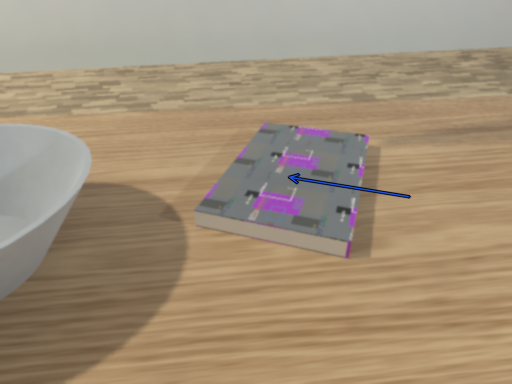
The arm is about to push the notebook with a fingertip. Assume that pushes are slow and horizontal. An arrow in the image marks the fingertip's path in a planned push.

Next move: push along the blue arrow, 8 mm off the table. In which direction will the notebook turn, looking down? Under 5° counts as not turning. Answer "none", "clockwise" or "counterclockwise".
clockwise

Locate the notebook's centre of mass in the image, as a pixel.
(296, 173)
